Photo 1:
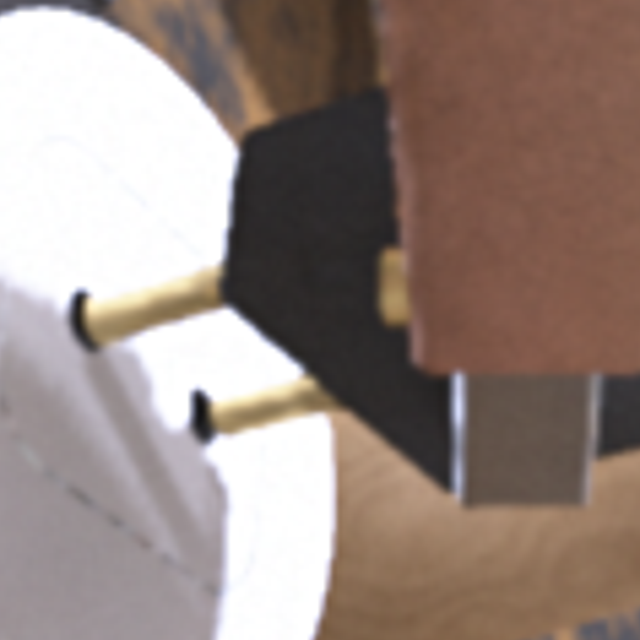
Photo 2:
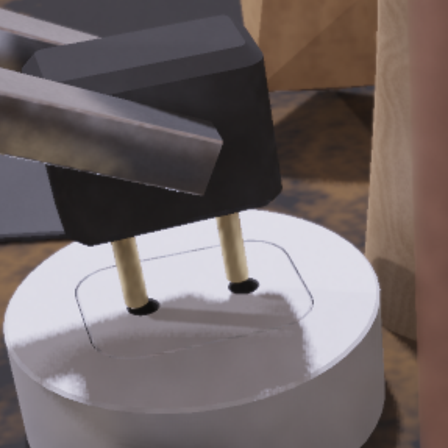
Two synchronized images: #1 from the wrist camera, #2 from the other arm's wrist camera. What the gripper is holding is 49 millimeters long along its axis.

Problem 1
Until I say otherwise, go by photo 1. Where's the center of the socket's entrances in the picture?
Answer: [147, 369]

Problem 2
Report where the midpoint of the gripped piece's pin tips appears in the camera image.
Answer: [161, 372]

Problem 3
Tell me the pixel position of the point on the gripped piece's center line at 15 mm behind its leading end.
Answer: [302, 333]

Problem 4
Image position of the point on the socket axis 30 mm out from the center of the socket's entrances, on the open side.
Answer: [441, 296]

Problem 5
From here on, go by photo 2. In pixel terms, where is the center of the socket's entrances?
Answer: [194, 296]

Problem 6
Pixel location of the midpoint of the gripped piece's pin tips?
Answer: [188, 290]

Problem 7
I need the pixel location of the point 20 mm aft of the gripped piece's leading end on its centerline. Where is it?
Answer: [169, 198]

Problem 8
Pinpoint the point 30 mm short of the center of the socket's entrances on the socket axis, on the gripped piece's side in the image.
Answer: [174, 154]

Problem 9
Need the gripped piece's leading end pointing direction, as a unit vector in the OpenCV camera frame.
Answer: [0.02, 0.81, 0.59]

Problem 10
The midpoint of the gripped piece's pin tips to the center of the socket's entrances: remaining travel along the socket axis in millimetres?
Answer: 2.5 mm

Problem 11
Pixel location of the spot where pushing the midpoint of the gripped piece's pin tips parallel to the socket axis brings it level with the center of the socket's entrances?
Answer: [189, 301]

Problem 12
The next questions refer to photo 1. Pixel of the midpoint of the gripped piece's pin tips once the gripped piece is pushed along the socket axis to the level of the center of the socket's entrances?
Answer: [138, 378]

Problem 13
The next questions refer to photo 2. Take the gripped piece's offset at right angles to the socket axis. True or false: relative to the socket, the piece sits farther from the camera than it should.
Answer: False

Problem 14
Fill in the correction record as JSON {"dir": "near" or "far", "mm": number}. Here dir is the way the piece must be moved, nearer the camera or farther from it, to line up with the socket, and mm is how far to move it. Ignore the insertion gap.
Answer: {"dir": "far", "mm": 1.8}

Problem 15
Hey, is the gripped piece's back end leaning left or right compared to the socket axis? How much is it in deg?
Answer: 3 degrees left

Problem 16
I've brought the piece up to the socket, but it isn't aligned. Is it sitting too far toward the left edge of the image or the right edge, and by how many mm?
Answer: The left edge, 0.9 mm

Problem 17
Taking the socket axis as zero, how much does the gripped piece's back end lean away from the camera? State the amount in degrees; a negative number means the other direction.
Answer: -1

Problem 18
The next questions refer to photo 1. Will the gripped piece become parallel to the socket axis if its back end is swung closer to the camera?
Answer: No

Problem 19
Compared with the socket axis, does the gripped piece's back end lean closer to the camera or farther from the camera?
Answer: Closer
